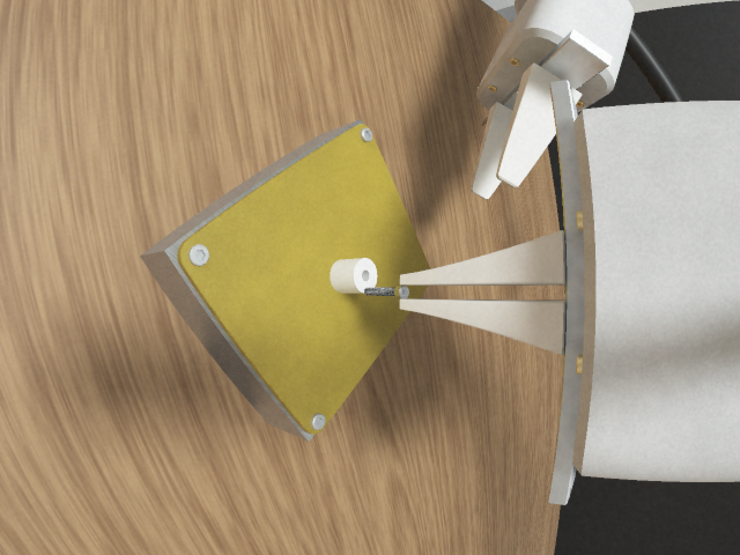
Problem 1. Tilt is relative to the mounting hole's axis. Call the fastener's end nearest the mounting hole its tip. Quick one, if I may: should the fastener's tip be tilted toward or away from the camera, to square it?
Toward
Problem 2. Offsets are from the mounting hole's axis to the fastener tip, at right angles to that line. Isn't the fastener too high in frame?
No
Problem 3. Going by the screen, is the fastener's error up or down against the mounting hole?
The error is down on the screen.
